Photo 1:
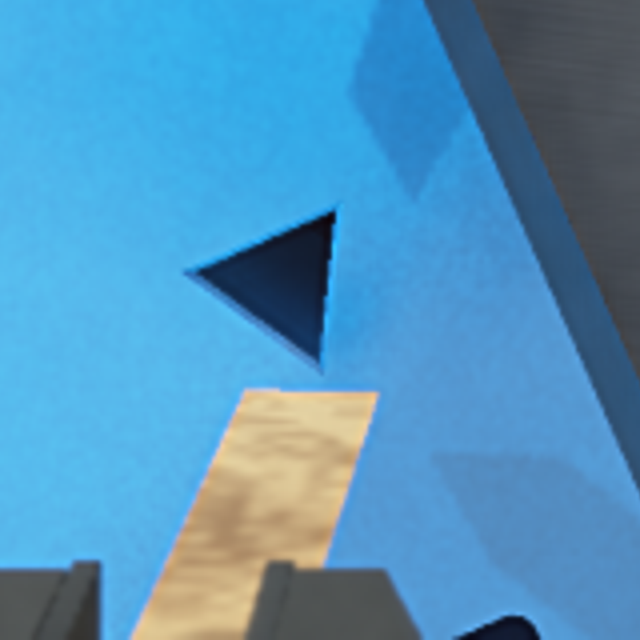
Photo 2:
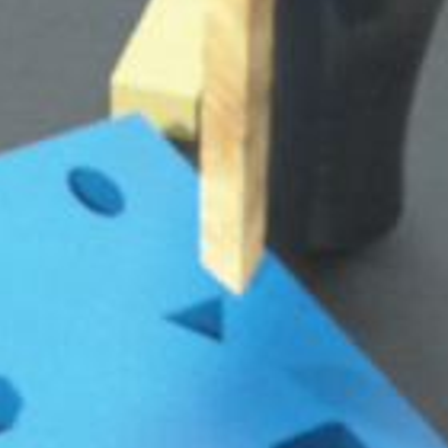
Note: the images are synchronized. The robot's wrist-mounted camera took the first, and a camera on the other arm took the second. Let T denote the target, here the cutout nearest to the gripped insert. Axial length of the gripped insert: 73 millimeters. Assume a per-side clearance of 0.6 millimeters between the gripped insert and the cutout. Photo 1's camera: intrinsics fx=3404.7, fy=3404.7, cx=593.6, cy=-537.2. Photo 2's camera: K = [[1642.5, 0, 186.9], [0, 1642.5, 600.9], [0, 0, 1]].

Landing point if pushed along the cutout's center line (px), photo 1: (327,371)
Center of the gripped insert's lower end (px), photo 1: (312,429)
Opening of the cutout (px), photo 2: (203,317)
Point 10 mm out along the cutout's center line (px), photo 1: (269,321)
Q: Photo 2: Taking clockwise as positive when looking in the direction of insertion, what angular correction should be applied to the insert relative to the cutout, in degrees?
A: -24°
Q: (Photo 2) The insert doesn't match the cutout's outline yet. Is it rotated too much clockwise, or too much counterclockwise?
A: It's rotated too much clockwise.
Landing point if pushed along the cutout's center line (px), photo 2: (229,344)
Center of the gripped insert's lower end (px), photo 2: (234,271)
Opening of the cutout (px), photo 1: (282,282)
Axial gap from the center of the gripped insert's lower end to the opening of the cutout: 13.5 mm
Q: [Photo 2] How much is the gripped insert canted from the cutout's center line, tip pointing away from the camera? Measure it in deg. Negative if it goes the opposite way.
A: 1
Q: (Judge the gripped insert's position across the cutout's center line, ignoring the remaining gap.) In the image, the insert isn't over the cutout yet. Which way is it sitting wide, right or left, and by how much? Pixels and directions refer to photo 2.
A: Right, 3.9 mm
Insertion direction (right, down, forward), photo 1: [-0.01, 0.00, 1.00]
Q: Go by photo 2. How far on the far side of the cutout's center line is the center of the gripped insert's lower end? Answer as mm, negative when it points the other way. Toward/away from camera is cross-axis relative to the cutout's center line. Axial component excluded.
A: -5.3
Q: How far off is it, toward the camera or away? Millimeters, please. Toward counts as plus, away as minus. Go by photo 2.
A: +5.3 mm
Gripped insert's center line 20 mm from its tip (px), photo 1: (271,537)
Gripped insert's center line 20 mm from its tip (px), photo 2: (237,151)
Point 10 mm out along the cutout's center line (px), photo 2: (206,263)
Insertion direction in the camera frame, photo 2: [-0.03, 0.61, 0.79]
